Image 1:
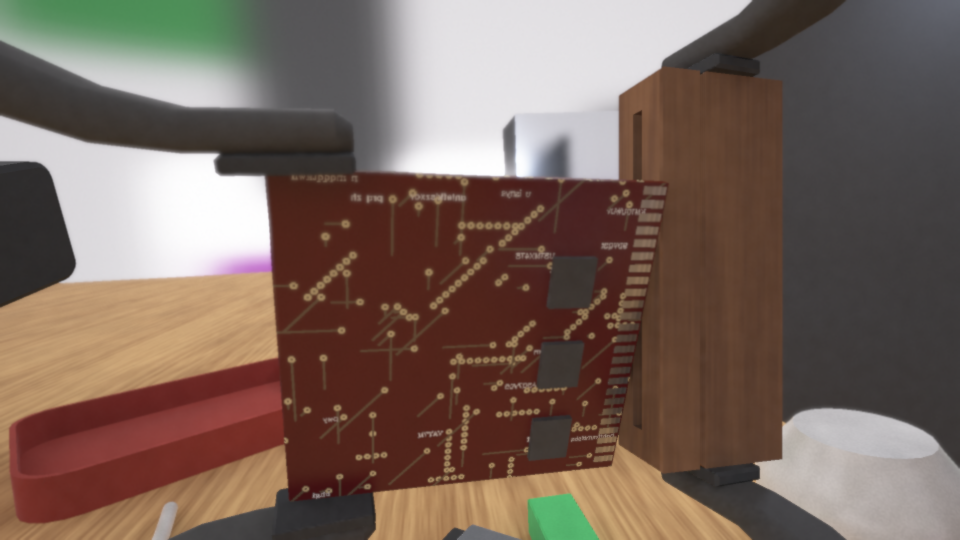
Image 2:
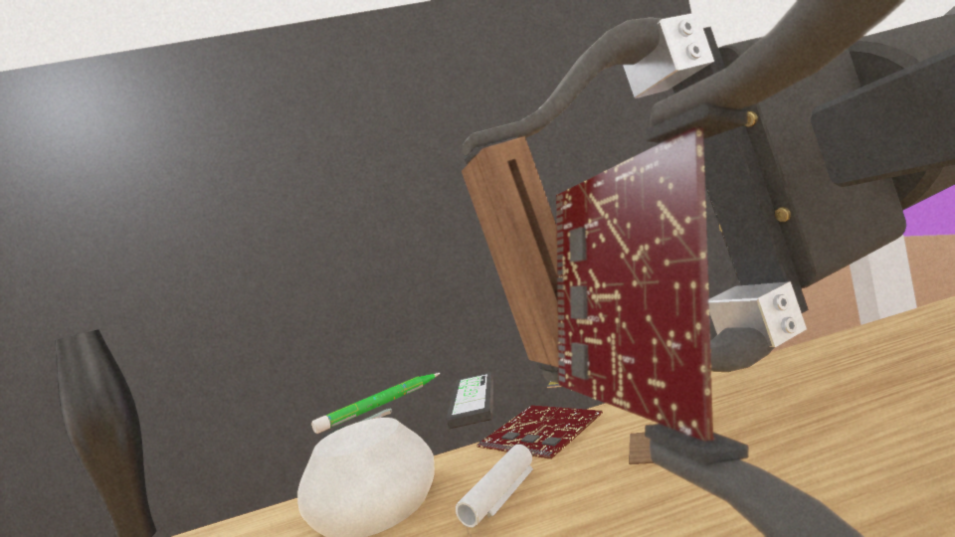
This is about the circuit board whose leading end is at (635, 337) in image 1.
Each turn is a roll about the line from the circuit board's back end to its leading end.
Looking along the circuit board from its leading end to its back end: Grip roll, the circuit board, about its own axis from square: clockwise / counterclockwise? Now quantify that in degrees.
0 deg
